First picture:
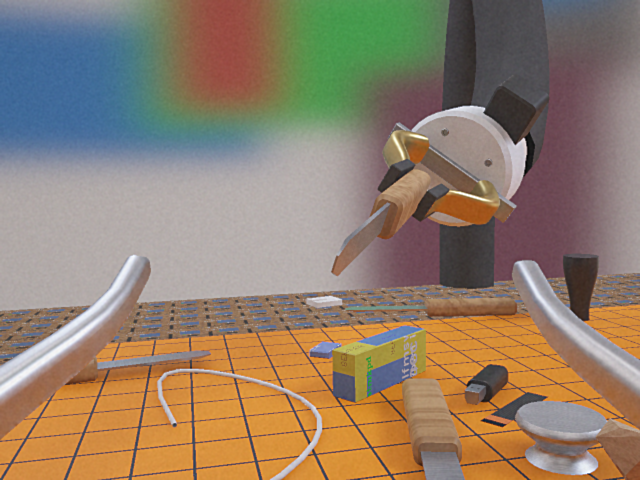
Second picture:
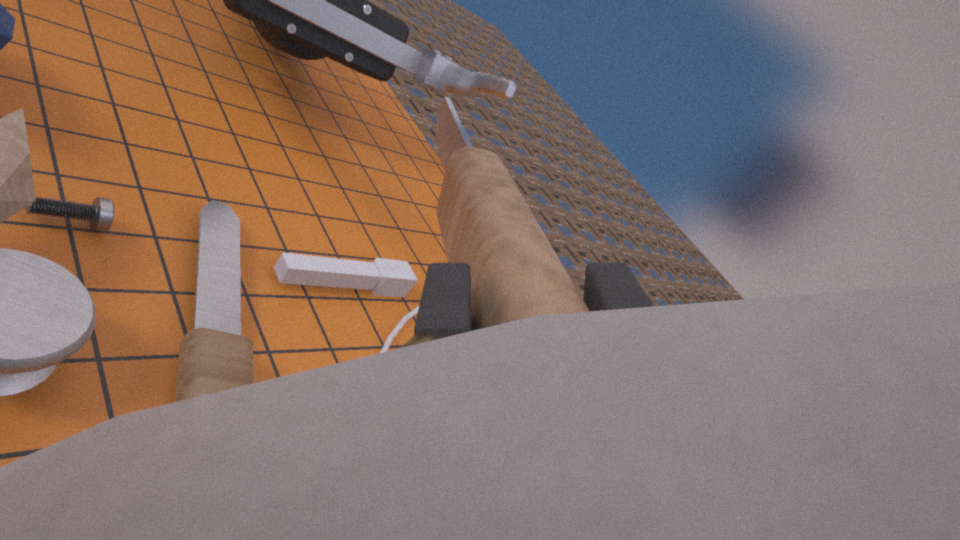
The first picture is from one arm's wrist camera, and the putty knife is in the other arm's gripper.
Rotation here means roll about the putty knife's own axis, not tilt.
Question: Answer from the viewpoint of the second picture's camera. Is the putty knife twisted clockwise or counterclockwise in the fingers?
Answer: clockwise
